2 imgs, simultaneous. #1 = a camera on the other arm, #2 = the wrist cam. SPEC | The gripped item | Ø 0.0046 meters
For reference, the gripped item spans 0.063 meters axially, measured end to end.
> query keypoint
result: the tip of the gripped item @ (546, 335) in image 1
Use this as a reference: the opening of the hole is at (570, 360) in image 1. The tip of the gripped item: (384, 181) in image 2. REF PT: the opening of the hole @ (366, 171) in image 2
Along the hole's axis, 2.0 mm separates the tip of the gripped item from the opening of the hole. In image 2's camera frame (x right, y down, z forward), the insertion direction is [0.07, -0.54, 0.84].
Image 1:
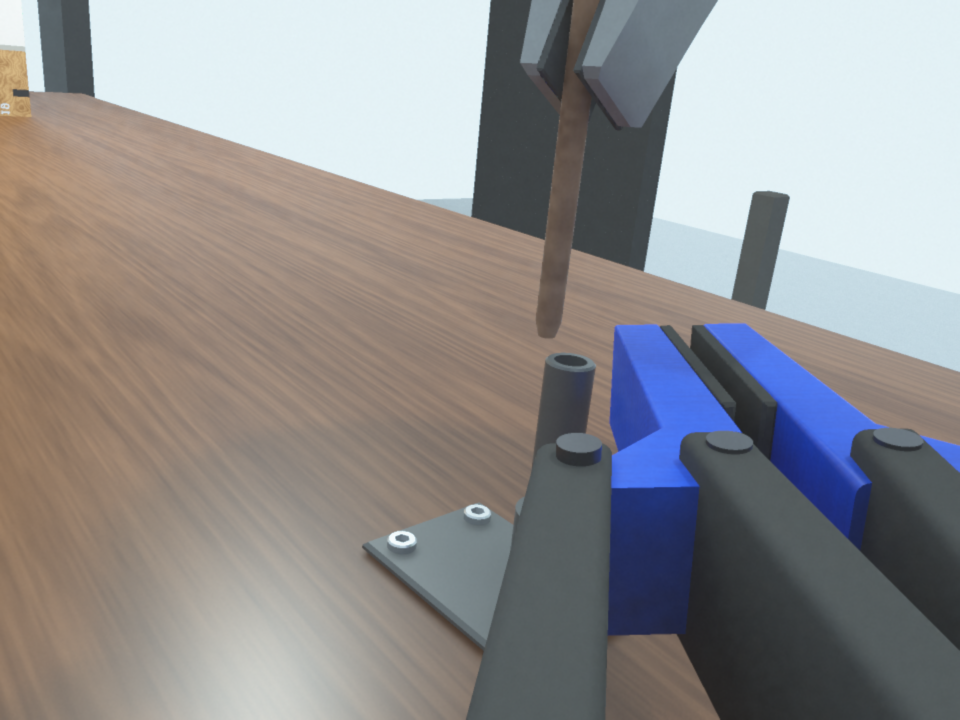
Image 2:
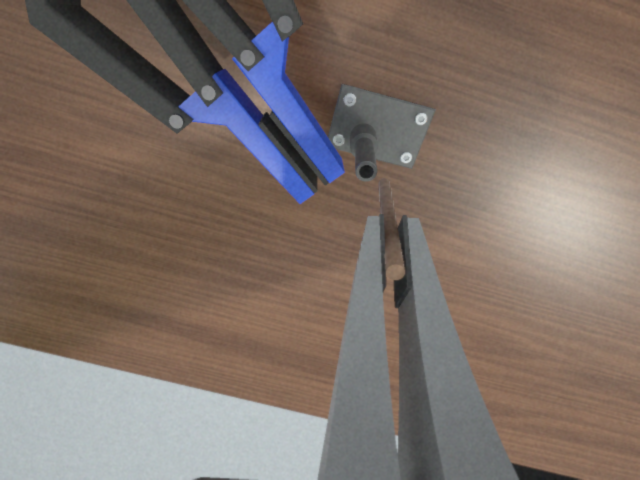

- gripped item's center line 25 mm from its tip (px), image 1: (564, 194)
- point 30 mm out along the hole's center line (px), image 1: (595, 182)
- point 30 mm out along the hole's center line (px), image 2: (369, 207)
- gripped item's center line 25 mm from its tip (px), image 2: (387, 208)
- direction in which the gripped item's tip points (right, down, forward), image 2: [0.10, -0.48, 0.87]
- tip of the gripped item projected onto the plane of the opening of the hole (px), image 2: (383, 179)
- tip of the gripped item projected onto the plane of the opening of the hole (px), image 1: (545, 346)
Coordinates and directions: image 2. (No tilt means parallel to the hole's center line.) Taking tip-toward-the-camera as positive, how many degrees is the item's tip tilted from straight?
-4 degrees
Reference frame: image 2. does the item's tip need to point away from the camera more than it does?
no
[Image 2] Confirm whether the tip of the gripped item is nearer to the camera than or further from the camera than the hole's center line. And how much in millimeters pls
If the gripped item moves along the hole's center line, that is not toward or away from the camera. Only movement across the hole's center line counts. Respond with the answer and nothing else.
4.4 mm further
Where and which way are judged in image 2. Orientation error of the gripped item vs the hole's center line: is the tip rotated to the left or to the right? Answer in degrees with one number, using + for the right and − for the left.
+1
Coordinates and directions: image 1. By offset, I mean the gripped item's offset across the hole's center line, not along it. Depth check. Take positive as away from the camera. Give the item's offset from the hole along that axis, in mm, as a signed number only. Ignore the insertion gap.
+6.0
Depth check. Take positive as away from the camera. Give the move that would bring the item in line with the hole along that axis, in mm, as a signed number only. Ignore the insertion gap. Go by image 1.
-6.0
